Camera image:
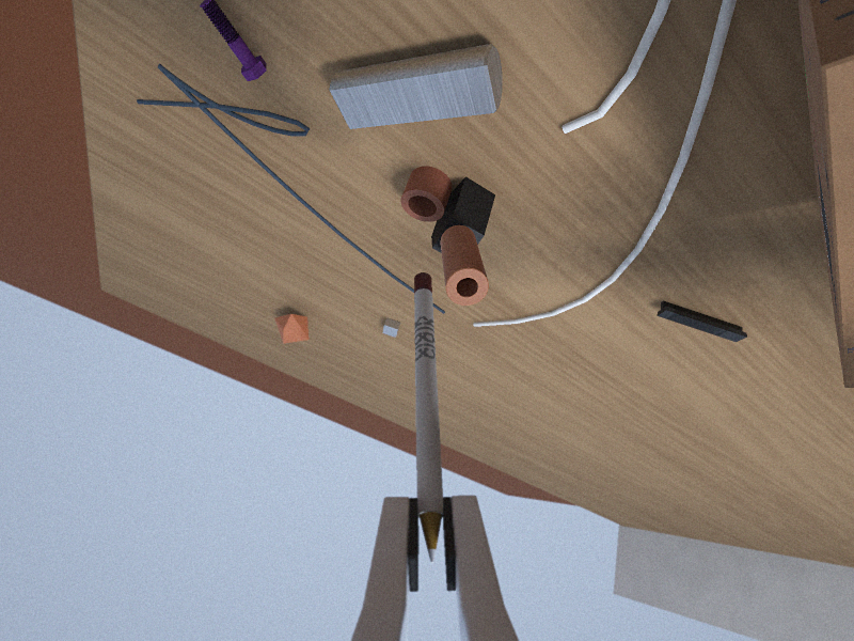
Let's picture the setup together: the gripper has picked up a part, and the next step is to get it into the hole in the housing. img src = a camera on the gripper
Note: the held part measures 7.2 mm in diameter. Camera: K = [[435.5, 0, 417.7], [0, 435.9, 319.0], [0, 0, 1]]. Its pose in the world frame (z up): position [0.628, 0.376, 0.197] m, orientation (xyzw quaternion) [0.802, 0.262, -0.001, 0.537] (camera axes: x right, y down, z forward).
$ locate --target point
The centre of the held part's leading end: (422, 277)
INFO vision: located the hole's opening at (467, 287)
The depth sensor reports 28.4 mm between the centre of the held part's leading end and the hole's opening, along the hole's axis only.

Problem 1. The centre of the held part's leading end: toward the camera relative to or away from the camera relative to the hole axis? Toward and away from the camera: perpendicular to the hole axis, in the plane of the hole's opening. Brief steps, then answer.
Leading end at (422, 277), hole at (467, 287)
Gap along the axis ≈ 28.4 mm
Pushed straight in, it lands at (422, 249)
Its miss has a component of 44.3 px toward the camera
Scale that way ≈ 1.87 px/mm
Offset = 44.3 / 1.87 = 23.7 mm
Answer: Toward
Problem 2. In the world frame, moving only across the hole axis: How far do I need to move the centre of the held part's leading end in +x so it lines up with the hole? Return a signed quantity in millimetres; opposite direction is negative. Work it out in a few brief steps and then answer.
Move right ≈ 19.2 mm, along [0.78, 0.52, -0.35]
Move away from the camera ≈ 23.6 mm, along [0.63, -0.64, 0.44]
x: 19.2 × 0.78 + 23.6 × 0.63 = 29.8 mm
Answer: +29.8
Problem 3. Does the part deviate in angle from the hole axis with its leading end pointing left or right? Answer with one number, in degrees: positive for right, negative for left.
+1
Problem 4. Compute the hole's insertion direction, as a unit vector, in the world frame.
[0.00, -0.57, -0.82]
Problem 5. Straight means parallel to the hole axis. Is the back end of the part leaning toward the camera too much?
No
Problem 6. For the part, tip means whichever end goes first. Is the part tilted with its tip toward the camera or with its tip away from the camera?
It's tilted 14° with its tip toward the camera.
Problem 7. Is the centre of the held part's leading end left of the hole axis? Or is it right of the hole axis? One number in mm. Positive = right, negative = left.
-19.2
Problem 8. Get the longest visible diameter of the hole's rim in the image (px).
22
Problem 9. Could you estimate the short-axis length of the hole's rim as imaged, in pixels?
19
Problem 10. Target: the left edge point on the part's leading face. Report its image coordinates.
(416, 278)
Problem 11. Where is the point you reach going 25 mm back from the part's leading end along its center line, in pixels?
(424, 322)
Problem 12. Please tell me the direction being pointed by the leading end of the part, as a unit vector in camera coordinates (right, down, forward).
[-0.01, -0.74, 0.68]
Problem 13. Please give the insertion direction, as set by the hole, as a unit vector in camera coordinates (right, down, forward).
[0.00, -0.55, 0.84]
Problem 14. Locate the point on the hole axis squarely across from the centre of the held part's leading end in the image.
(473, 319)
